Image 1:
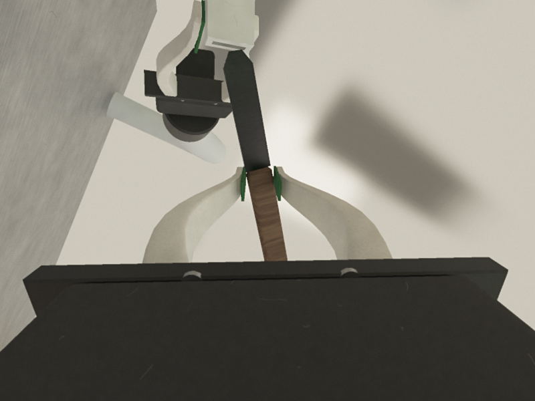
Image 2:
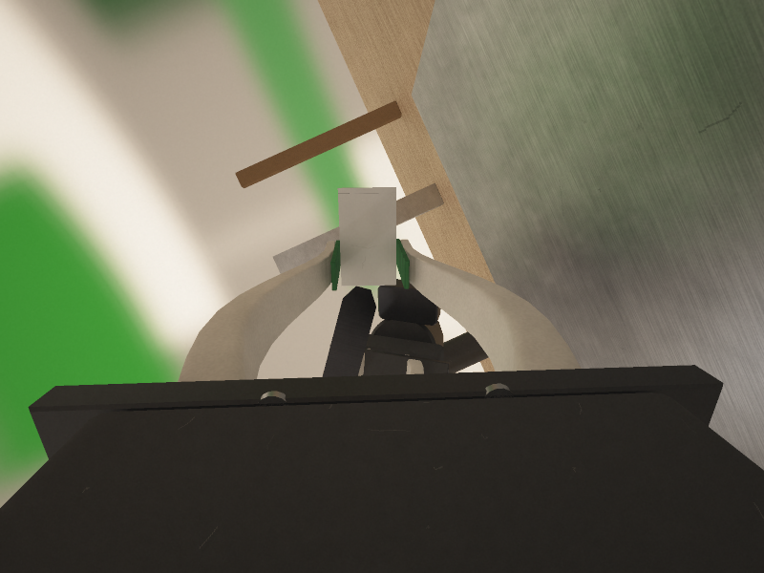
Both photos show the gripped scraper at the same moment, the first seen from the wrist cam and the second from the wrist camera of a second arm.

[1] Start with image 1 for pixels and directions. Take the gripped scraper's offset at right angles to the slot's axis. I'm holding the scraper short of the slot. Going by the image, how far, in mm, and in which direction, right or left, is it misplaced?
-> 3 mm, right

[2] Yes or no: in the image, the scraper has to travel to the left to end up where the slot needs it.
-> Yes

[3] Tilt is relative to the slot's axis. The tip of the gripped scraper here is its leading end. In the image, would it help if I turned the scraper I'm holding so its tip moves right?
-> Yes

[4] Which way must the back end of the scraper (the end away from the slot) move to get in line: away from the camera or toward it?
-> Toward it

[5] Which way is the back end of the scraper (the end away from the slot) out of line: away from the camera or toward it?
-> Away from the camera

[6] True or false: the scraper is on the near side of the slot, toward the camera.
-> True
